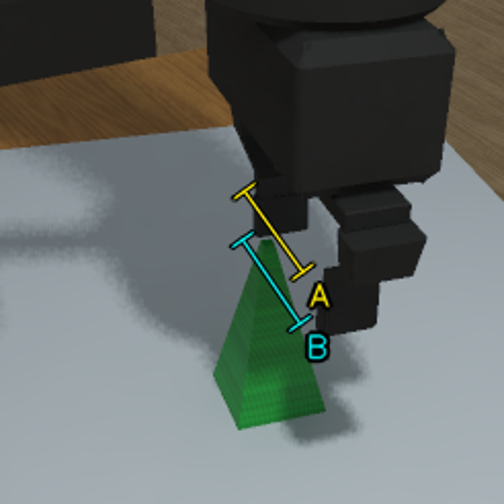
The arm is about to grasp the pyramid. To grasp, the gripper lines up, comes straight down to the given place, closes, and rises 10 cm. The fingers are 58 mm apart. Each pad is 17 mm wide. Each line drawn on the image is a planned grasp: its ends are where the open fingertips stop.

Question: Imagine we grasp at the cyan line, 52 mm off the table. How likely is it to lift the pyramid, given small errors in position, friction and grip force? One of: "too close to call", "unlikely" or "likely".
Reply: likely
